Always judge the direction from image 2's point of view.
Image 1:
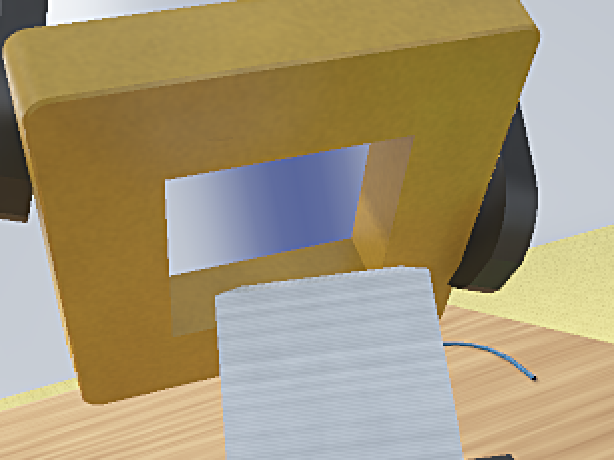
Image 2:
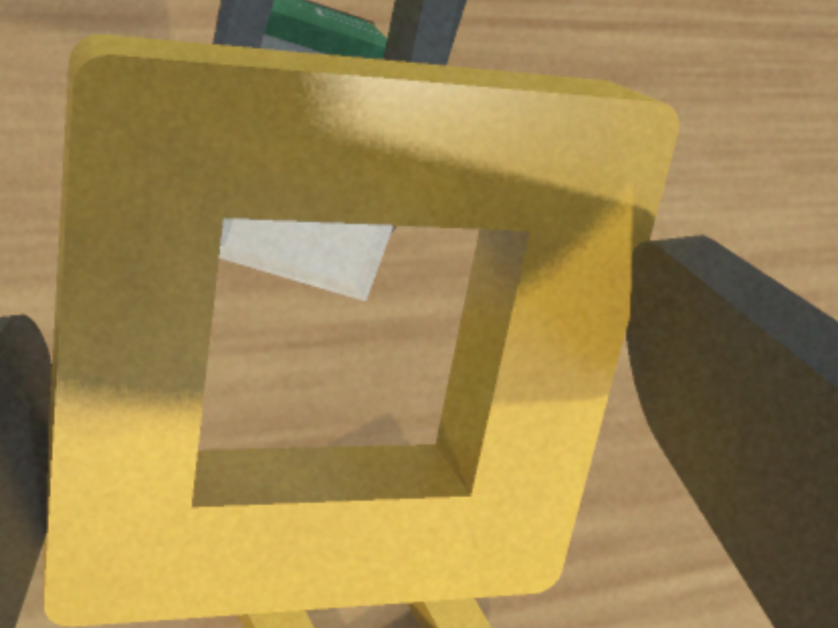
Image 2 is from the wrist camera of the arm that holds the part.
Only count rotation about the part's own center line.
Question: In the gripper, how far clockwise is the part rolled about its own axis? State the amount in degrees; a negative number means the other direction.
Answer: +15
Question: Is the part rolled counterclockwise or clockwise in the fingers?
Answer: clockwise
